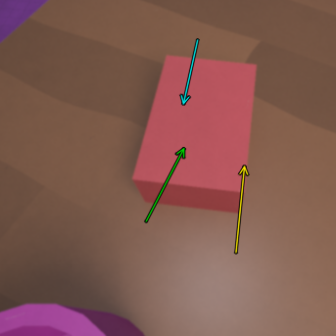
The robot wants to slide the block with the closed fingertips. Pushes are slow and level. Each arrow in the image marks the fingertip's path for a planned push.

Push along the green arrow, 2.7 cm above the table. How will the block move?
It slides along with almost no turn.
